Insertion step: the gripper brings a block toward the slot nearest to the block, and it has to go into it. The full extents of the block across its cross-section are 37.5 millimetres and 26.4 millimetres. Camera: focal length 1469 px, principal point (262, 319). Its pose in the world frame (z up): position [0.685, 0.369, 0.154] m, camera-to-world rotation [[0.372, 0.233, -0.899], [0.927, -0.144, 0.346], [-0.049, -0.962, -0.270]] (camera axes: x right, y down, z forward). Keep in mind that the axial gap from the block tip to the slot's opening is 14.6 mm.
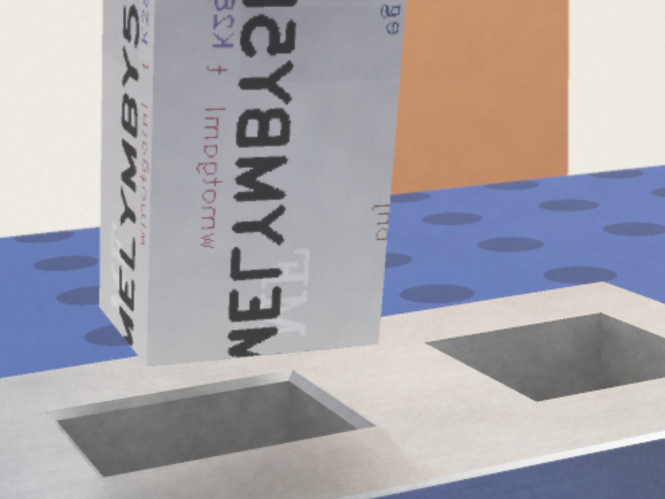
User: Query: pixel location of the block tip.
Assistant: (235, 325)
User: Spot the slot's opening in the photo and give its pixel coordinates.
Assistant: (205, 418)
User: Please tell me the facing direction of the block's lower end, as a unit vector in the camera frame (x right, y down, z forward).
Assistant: [-0.05, 0.94, 0.34]
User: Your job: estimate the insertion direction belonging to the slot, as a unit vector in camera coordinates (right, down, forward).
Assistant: [0.05, 0.96, 0.27]
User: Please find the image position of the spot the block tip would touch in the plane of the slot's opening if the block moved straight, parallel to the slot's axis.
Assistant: (240, 412)
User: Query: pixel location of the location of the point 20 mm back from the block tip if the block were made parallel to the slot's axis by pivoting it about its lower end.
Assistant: (229, 201)
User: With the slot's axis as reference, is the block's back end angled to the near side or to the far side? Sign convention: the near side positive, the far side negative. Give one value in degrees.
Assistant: 5
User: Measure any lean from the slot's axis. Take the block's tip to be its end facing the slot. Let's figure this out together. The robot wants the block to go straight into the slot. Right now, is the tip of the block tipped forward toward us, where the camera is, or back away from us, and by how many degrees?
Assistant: Back away from us, 5 degrees.
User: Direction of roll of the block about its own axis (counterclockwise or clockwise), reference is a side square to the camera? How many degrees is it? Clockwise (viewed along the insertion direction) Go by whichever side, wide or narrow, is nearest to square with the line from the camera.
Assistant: 21° counterclockwise
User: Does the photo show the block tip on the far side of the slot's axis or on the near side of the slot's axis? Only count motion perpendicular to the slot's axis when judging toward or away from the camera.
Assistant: Far side
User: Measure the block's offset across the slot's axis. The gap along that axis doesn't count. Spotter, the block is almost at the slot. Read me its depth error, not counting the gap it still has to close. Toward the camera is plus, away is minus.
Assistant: -2 mm
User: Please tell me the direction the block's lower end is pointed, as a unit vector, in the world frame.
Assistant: [-0.11, -0.06, -0.99]
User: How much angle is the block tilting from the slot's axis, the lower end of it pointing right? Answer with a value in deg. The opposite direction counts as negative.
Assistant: -5
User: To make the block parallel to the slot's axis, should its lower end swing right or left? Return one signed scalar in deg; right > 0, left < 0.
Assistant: 5
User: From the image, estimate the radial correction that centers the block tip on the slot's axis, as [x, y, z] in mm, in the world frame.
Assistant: [-0.2, -6.0, 0.0]
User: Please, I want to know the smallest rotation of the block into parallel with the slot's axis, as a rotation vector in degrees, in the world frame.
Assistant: [4, -6, 0]
